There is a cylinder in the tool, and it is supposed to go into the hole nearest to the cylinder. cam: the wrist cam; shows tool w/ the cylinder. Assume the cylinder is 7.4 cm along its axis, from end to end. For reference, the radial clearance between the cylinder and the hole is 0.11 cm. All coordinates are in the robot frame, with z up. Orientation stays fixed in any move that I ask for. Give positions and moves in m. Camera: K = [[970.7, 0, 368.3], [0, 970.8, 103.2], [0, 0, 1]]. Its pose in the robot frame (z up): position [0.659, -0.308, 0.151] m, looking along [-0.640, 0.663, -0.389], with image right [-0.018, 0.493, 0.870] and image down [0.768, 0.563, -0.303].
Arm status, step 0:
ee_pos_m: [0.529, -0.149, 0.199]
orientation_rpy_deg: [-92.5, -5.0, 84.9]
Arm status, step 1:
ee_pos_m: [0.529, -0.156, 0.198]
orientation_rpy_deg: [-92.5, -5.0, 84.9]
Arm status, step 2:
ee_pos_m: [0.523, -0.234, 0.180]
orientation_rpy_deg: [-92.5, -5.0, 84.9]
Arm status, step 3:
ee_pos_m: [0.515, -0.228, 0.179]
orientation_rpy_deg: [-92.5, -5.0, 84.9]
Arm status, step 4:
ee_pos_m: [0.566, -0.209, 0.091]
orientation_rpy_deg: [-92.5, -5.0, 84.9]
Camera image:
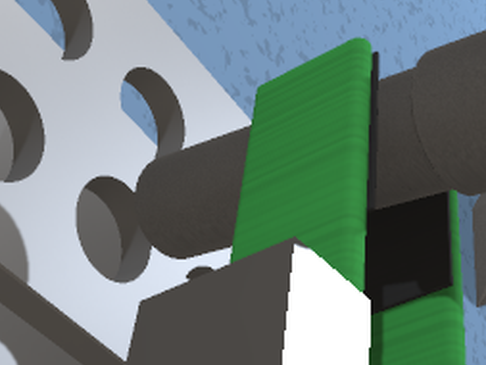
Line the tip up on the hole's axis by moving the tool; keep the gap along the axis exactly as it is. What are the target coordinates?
[0.563, -0.205, 0.091]
